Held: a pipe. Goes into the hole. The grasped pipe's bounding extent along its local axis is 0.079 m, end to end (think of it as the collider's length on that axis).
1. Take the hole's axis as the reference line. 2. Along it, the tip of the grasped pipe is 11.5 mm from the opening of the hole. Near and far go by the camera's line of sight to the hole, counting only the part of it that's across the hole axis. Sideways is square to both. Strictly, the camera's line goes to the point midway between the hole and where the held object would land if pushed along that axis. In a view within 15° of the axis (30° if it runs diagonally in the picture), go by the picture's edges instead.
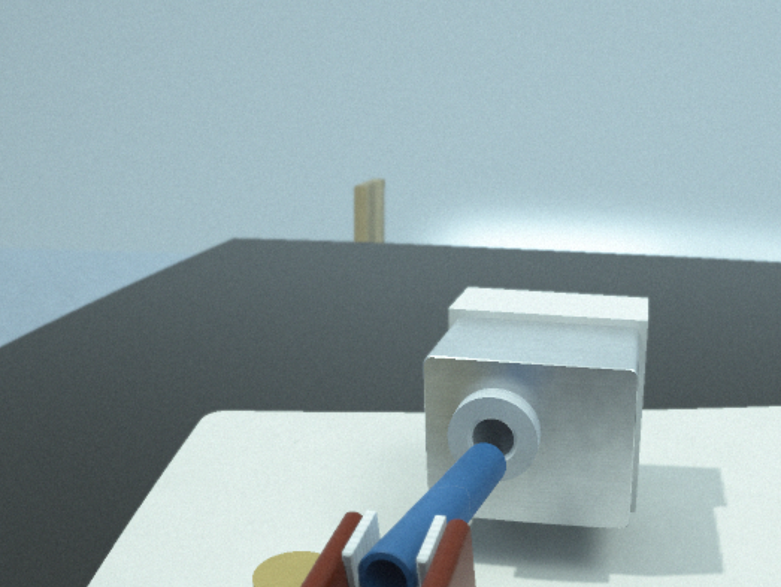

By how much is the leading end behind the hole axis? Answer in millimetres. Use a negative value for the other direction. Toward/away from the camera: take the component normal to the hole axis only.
2.1
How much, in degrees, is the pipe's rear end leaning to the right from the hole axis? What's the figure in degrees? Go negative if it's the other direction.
-7
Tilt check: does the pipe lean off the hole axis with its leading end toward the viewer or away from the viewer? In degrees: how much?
away, 6 degrees
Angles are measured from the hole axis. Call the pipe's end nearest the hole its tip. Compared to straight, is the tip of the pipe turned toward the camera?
No
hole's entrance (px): x=492, y=440
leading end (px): x=485, y=463
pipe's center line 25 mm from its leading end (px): x=461, y=491
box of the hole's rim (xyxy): [471, 420, 513, 459]
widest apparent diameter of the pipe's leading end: 44 px
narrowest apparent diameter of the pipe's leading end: 40 px
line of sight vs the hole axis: 26 degrees
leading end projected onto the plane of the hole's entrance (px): x=492, y=447
